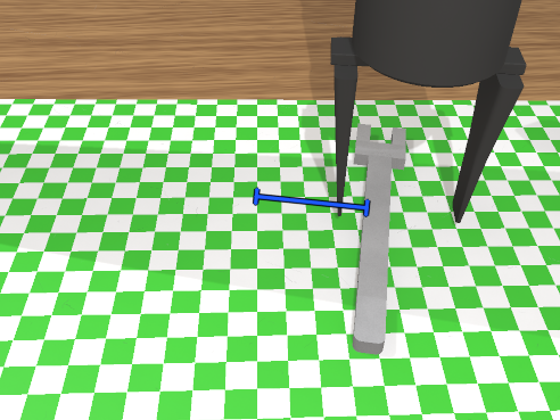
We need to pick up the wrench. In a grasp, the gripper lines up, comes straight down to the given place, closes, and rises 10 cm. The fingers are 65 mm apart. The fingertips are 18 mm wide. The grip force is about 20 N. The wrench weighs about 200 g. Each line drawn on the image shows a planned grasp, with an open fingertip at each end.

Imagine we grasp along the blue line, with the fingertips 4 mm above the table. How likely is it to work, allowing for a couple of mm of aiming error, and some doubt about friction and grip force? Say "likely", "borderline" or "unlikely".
unlikely
